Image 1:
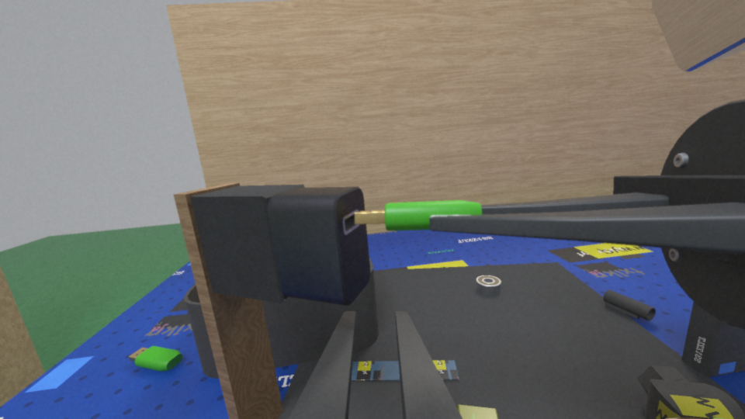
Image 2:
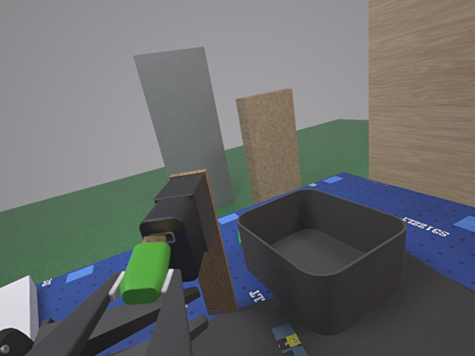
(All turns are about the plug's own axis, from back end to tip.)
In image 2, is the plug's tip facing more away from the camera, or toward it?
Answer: Away
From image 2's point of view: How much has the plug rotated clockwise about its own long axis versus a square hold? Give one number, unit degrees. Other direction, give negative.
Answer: 4
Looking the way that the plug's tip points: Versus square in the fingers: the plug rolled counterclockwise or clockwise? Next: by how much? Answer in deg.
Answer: 4 degrees clockwise
